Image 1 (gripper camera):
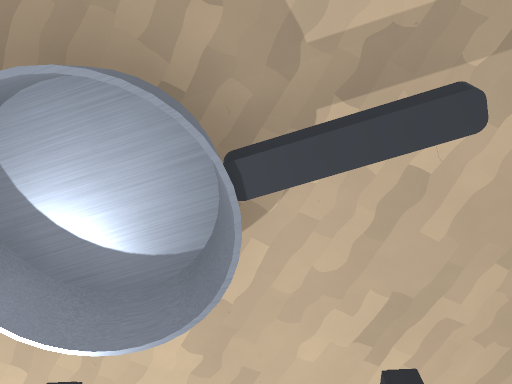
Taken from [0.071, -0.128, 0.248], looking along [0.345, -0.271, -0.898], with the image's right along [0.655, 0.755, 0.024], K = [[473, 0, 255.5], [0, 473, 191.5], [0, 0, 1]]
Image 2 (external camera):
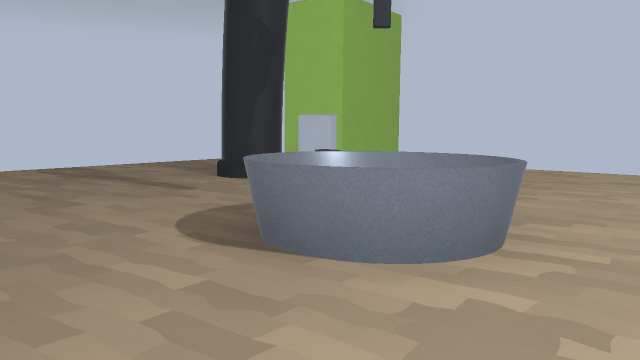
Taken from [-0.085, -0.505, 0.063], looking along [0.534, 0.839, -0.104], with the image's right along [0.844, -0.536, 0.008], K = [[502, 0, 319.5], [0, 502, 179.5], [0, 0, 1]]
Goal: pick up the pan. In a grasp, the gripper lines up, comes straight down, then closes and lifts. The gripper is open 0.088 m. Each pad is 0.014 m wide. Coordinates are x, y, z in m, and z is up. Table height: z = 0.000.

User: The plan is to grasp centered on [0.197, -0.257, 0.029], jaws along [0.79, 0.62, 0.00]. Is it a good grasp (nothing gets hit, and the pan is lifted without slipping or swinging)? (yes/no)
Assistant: no
